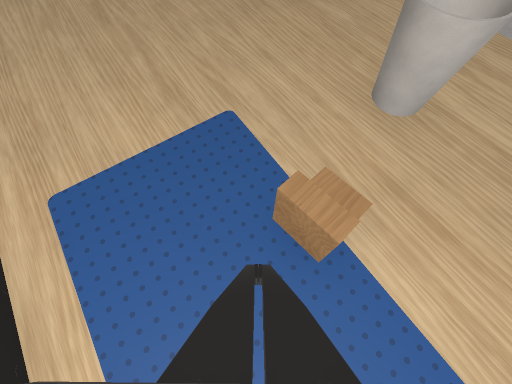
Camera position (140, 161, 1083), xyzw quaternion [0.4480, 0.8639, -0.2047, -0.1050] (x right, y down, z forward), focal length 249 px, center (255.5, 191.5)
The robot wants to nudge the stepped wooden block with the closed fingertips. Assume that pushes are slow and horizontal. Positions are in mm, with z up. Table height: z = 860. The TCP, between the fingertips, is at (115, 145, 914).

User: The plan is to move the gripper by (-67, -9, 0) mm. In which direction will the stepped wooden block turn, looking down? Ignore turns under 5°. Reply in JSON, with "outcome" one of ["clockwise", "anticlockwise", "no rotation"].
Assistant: {"outcome": "clockwise"}
